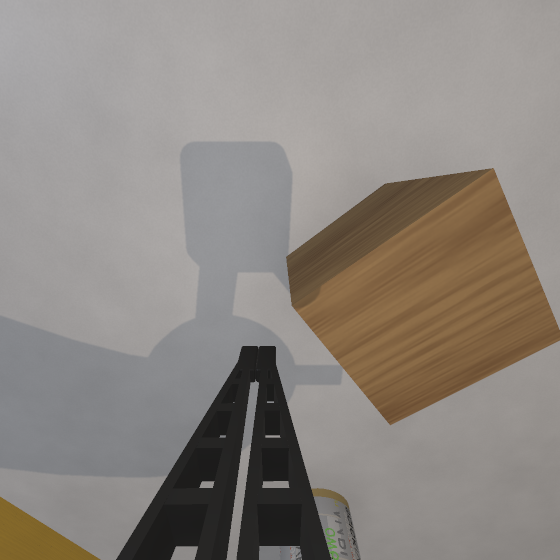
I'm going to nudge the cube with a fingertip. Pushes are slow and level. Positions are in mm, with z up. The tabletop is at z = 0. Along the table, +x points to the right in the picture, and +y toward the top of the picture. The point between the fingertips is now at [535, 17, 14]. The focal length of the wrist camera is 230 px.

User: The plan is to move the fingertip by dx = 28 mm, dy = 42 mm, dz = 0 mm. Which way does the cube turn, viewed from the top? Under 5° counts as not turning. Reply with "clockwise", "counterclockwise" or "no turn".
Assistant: clockwise
